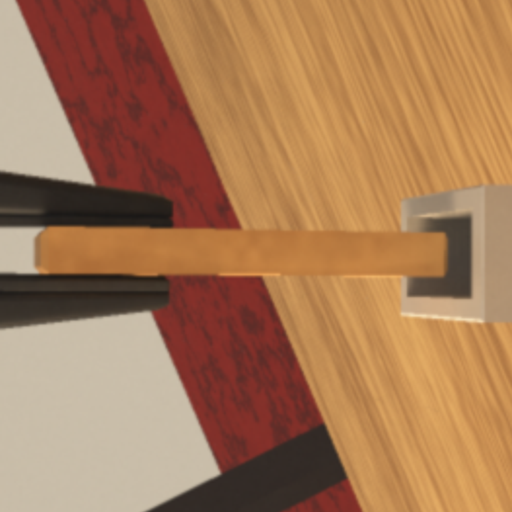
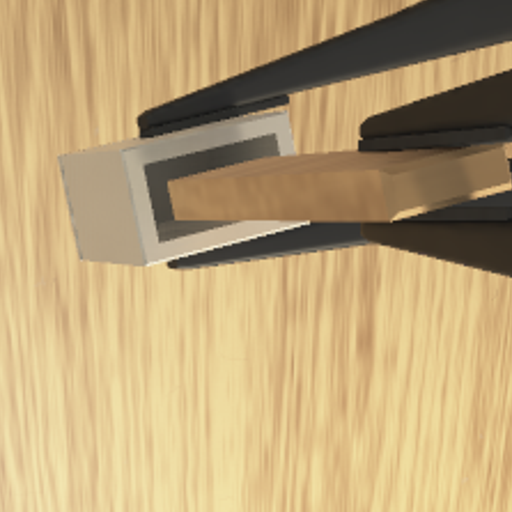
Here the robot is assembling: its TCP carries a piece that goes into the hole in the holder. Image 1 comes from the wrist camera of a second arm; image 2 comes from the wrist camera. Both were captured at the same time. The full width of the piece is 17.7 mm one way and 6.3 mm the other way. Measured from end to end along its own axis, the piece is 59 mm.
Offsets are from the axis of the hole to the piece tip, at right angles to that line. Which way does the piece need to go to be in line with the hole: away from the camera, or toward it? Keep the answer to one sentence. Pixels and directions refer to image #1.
It needs to go toward the camera.

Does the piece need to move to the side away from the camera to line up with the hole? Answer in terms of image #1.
No

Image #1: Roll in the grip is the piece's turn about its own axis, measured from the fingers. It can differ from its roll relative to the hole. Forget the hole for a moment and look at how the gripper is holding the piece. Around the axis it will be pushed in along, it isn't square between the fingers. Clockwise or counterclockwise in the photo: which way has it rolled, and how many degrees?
counterclockwise, 12 degrees
